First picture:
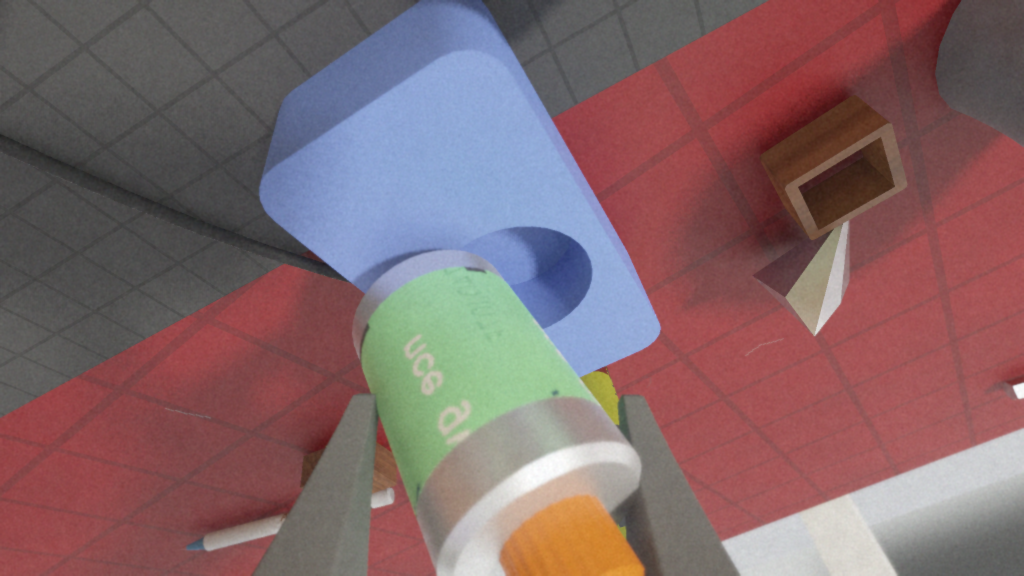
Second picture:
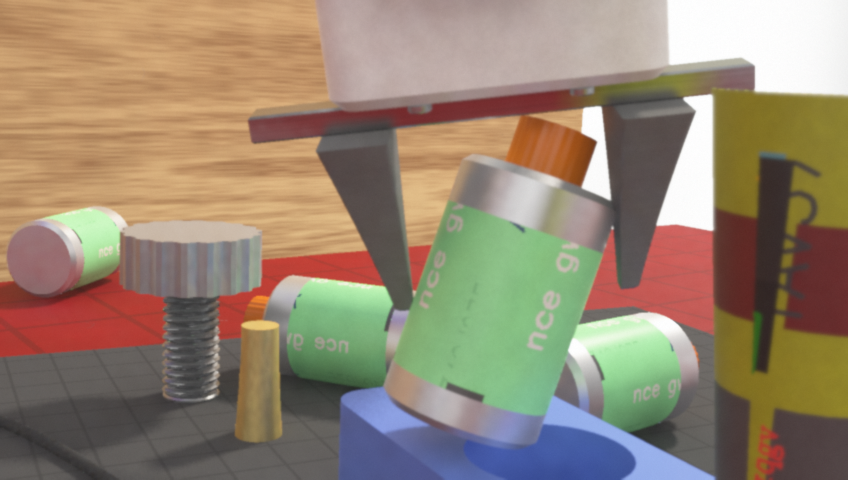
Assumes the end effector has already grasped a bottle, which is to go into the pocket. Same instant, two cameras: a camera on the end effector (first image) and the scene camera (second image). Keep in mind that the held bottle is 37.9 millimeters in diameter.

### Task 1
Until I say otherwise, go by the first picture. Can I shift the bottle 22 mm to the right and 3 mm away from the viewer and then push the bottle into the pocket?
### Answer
Not yet. Tilt the bottle's tail end 17 degrees to the left and 6 degrees away from the viewer, pivoting on its leading end. Then make that move, and guide it straight in.
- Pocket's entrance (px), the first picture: (515, 287)
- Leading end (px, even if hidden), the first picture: (430, 313)
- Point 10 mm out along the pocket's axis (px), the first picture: (522, 317)
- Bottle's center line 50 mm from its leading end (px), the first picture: (524, 484)
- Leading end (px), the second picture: (457, 419)
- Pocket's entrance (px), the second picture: (549, 453)
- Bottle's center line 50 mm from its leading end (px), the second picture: (528, 217)
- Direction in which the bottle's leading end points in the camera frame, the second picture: [-0.33, 0.94, 0.04]
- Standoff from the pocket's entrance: 7 mm
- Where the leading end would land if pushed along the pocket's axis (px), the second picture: (455, 446)
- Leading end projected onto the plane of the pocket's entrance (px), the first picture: (428, 293)
